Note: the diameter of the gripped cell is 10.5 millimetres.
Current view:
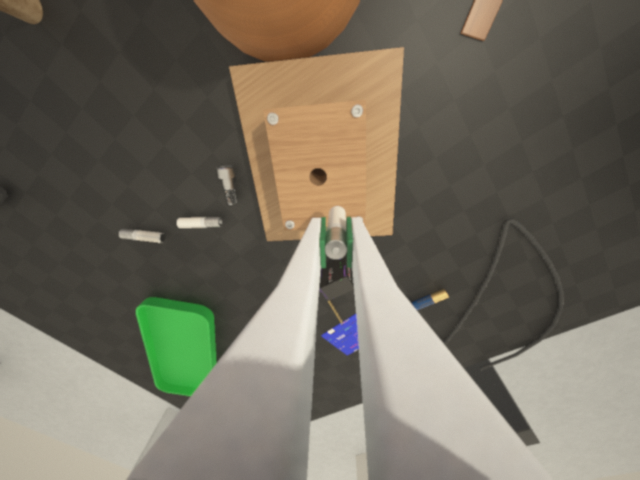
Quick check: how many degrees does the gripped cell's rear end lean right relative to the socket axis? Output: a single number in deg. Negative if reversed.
-1

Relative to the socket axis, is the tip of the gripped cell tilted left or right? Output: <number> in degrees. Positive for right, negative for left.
1

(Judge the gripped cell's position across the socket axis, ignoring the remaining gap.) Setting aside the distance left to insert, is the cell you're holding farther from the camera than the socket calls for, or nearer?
Farther

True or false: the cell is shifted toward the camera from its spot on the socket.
False

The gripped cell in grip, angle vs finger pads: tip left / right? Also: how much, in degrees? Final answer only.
Right, 1°

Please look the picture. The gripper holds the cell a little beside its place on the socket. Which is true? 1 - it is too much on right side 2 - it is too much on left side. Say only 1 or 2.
1

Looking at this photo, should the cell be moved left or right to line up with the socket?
It should be moved left.
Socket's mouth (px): [318, 176]
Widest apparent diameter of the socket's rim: 18 px
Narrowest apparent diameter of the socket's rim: 18 px
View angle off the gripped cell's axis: 23°
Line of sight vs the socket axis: 15°
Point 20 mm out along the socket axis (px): [316, 185]

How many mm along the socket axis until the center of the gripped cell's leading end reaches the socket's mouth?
Unclear from nearly end-on: probably 18 to 36 mm. A side view would help.
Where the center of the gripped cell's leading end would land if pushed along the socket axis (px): [336, 199]
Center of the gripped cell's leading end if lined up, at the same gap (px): [315, 188]
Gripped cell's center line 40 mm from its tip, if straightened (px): [337, 245]
